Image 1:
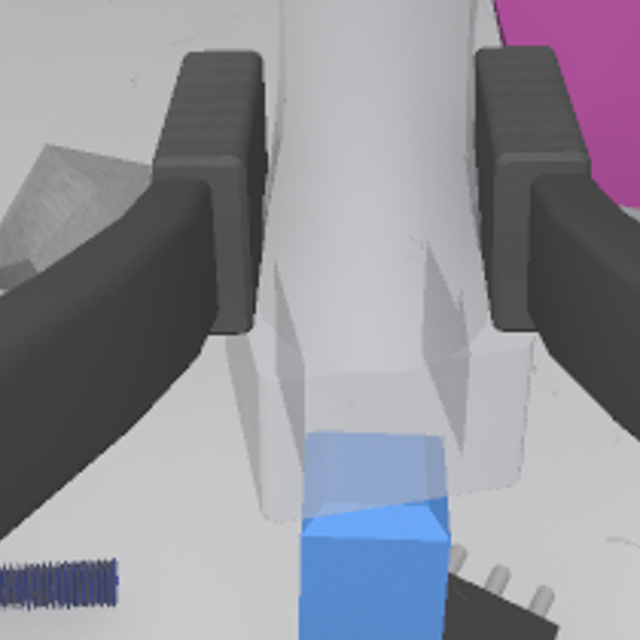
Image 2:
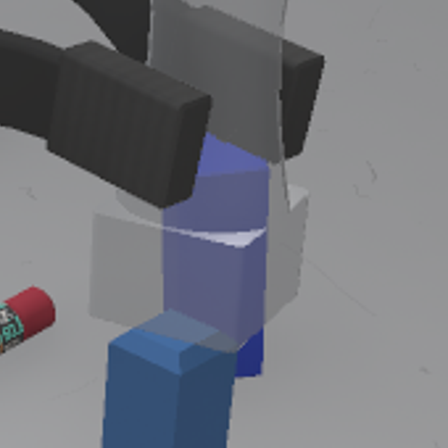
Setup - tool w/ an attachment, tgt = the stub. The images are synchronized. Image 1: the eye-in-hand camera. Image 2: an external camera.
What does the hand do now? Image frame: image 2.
Swing the attachment's tail end 2 deg towards the camera, pivoting on its leading end. Roll it 13 deg clockwise, as seen from its tail end. Shift the attachment 2 mm left. Then slide it straight on.
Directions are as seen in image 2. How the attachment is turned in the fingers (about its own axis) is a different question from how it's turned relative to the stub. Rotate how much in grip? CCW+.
-13°
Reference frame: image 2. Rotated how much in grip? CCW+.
+13°
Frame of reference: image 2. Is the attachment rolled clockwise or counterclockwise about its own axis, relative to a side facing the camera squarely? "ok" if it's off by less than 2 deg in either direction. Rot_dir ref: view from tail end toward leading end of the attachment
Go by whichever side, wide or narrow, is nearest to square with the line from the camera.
Clockwise
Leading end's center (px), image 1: [366, 413]
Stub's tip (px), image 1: [376, 467]
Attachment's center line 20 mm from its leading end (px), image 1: [370, 230]
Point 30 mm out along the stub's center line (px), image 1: [392, 182]
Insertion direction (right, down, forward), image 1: [-0.03, 0.88, 0.47]
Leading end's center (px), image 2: [193, 304]
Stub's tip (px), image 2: [174, 330]
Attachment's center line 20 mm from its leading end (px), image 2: [204, 167]
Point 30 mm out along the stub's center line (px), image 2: [194, 127]
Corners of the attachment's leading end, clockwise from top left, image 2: [83, 315], [157, 257], [301, 292], [233, 355]
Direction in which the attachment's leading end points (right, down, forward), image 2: [0.02, 0.84, 0.54]
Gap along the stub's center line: 4 mm
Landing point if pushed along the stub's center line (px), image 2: [190, 332]
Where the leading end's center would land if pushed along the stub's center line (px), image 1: [364, 451]
